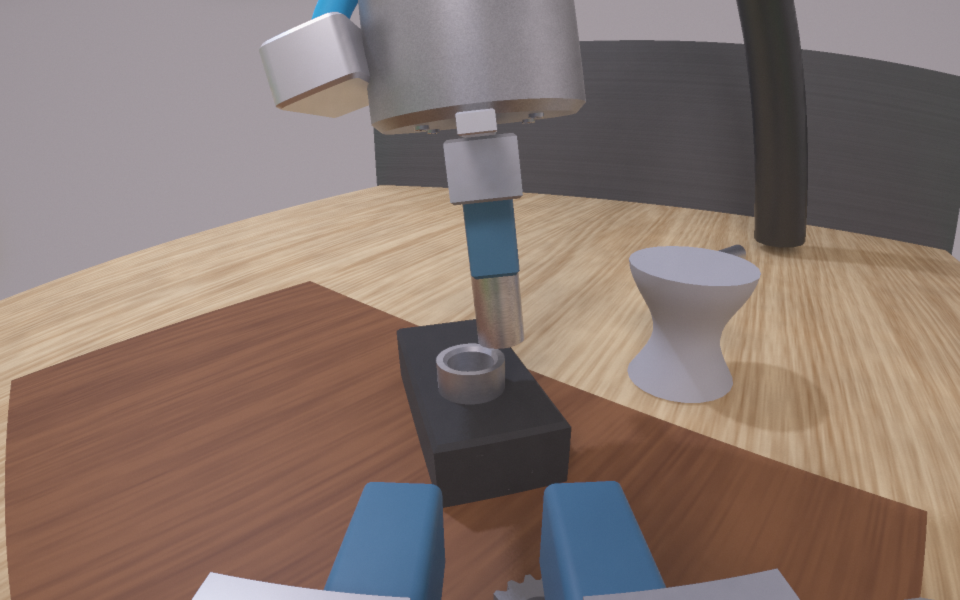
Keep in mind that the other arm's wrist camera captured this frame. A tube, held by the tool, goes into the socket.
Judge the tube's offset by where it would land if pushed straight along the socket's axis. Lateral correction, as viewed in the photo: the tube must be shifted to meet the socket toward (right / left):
Left

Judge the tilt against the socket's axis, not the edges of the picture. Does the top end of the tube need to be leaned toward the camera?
Yes

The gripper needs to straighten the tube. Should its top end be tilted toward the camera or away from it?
toward

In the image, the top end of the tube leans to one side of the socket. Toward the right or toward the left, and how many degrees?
Toward the left, 5°

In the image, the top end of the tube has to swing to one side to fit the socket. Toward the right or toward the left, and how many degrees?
Toward the right, 5°

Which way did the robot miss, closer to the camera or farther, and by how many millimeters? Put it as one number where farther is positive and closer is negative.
+3.0 mm
